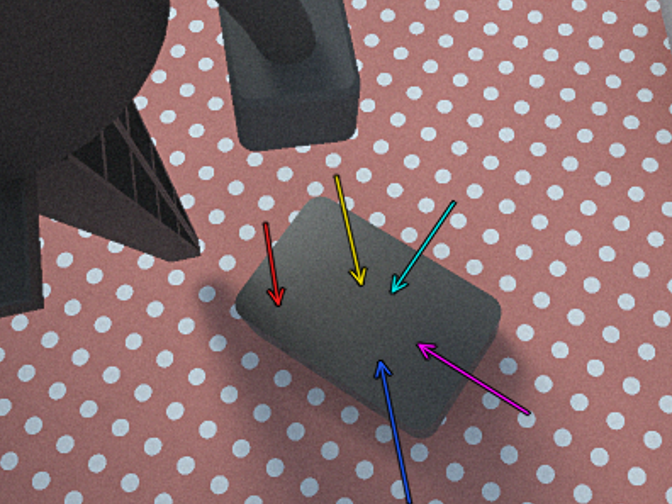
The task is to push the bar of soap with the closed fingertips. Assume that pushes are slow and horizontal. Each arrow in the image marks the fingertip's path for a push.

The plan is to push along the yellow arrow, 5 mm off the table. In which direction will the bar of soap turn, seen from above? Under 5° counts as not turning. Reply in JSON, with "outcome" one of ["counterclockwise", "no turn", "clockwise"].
{"outcome": "counterclockwise"}
